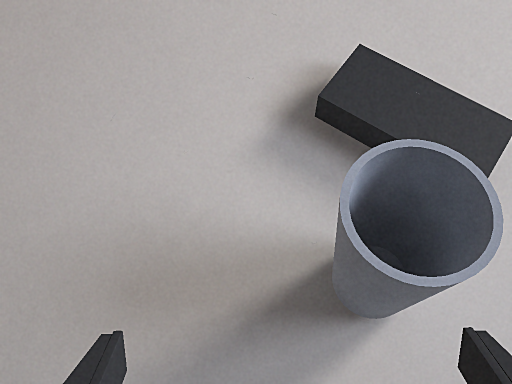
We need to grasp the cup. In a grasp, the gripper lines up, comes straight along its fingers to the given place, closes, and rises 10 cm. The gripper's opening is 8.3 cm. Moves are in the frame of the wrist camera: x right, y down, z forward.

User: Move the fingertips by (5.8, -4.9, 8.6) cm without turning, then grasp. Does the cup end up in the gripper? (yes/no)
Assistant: yes

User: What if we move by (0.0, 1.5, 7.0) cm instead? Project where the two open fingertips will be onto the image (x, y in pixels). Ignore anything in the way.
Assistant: (172, 331) and (386, 329)

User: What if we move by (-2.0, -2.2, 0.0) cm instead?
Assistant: (45, 262) and (379, 258)
